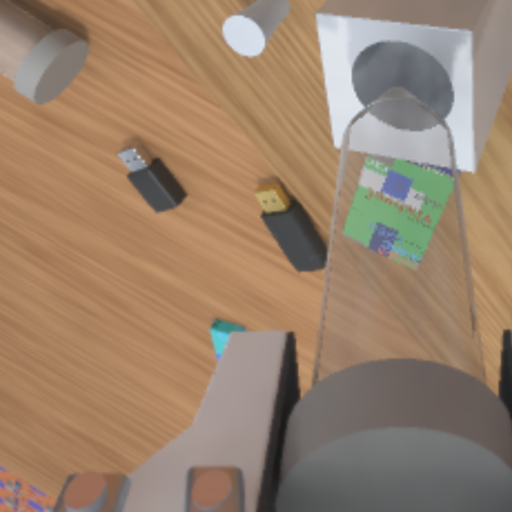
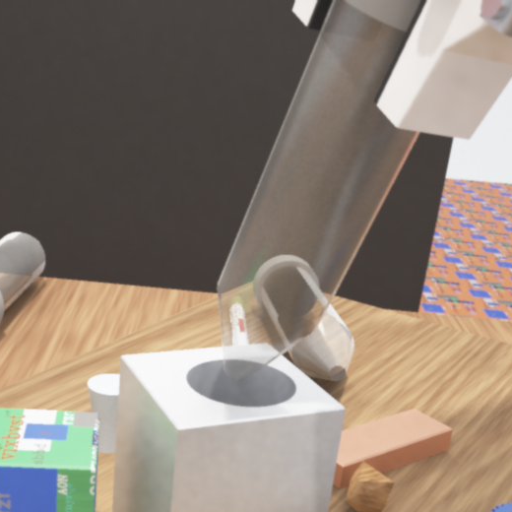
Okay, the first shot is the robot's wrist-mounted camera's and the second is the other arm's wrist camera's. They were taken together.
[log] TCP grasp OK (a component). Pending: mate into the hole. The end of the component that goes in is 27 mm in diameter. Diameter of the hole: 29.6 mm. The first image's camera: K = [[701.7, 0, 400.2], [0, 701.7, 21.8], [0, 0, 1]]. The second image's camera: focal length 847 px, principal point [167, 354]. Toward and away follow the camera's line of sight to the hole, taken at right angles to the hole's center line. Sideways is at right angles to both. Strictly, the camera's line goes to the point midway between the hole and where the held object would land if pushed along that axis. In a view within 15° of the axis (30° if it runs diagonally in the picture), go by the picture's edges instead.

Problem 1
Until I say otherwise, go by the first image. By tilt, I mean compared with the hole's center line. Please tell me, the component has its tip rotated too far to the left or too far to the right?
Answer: Too far to the left.
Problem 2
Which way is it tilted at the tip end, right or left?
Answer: left
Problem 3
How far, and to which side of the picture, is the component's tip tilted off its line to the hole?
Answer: 14.6° to the left
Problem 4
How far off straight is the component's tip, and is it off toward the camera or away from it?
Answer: 14.8°, away from the camera
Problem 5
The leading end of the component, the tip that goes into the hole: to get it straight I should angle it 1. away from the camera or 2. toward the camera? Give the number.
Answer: 2
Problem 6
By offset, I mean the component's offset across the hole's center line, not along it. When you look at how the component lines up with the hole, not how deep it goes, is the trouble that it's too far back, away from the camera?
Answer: Yes
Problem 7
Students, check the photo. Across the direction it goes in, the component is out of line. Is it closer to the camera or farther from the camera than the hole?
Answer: Farther
